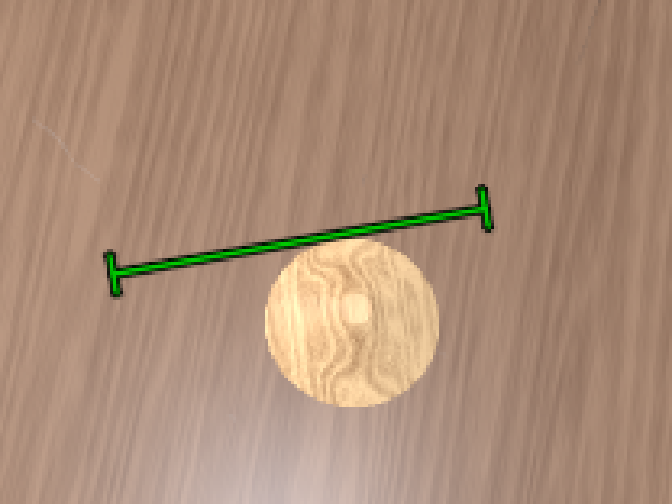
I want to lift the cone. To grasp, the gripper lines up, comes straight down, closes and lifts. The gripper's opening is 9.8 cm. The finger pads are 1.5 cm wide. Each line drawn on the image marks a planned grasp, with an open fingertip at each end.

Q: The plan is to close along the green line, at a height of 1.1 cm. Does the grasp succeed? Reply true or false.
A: false
